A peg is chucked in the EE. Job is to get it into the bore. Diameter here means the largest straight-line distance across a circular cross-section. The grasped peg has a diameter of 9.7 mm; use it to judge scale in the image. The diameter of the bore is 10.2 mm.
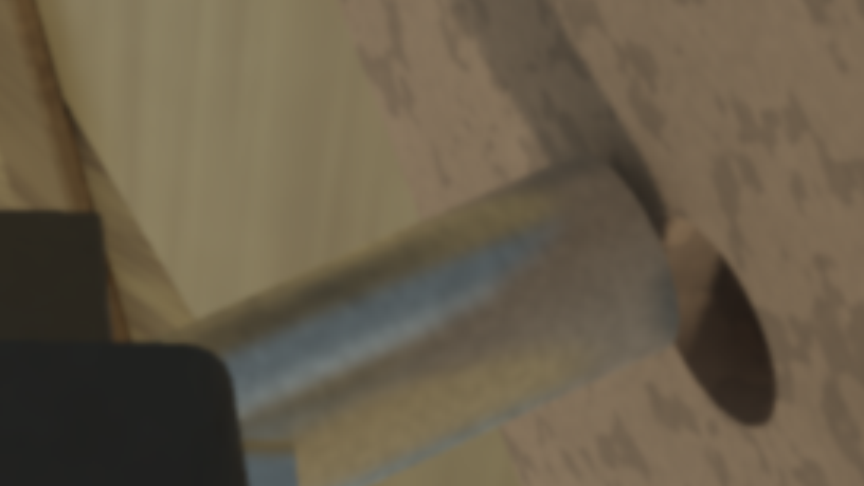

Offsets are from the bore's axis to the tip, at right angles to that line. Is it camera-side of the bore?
No.

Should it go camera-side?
Yes.

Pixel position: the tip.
[619, 251]

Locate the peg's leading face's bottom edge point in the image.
[665, 349]

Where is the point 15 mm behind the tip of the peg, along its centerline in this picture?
[329, 381]

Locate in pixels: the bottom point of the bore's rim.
[760, 426]

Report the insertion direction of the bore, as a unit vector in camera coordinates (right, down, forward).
[0.90, -0.37, 0.25]

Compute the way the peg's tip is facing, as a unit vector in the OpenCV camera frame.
[0.90, -0.37, 0.25]

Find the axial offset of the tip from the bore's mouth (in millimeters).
1.3 mm

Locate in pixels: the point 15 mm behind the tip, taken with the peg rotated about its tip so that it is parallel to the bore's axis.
[329, 381]

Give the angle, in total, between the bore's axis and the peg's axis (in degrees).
0°
